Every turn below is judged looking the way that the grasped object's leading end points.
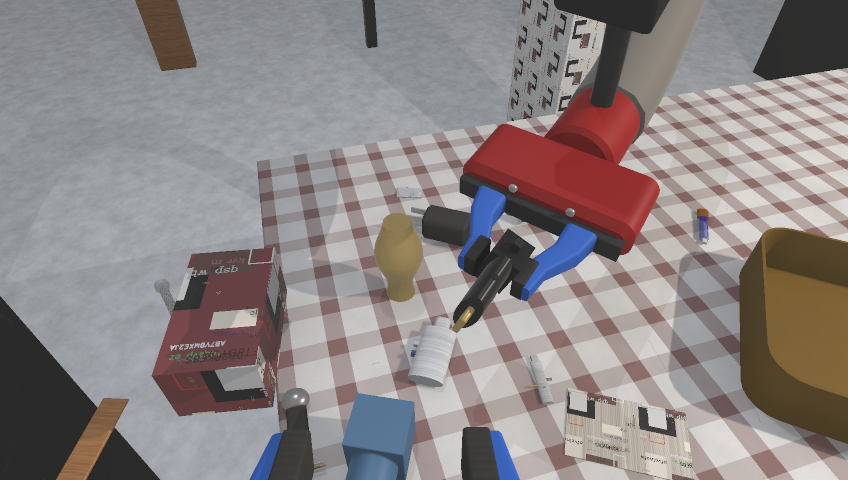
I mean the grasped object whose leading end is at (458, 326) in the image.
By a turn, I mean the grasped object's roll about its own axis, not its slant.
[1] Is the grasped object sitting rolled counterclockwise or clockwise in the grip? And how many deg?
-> counterclockwise, 18 deg
